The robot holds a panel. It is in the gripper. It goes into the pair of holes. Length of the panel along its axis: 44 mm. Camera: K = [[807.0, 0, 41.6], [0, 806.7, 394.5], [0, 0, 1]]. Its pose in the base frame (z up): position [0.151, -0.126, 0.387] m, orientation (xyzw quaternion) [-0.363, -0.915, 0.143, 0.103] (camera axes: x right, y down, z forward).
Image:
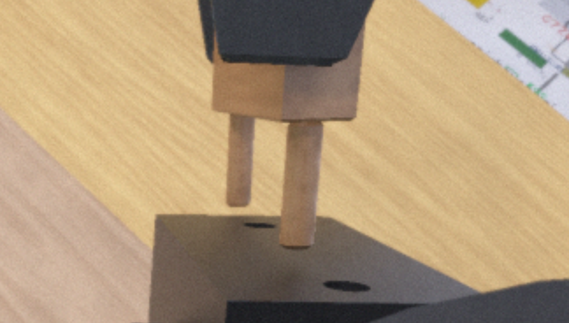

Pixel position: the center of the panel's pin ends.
(262, 223)
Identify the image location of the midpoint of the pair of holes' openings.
(296, 250)
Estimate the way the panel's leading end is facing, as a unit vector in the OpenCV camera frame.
[0.03, 0.93, 0.36]
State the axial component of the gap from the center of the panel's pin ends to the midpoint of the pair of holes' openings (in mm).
1 mm
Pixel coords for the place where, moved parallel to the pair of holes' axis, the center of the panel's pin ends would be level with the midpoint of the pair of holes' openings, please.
(261, 232)
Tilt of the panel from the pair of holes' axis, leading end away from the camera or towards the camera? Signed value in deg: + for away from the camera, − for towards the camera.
0
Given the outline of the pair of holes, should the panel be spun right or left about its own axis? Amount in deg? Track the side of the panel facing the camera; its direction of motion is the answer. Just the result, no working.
Right, 2 deg
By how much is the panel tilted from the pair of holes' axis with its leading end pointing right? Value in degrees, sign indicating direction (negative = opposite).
3
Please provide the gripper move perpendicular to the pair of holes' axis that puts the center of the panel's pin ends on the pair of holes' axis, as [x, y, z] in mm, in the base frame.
[5.8, 6.8, 10.0]
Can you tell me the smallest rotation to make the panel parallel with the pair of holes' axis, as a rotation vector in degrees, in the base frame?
[-2, 0, -2]
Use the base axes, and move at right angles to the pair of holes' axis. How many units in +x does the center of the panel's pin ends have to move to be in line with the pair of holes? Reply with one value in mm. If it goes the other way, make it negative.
6
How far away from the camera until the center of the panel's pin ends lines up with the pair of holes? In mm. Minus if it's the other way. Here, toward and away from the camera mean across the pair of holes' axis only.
-12
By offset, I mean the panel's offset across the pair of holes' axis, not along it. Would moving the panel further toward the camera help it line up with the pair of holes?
Yes
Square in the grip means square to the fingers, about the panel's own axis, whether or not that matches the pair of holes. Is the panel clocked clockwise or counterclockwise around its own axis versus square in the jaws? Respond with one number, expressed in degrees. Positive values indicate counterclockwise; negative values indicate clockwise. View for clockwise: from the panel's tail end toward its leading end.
8
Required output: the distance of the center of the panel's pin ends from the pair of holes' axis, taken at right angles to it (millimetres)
13 mm
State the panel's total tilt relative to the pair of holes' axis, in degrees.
3 deg
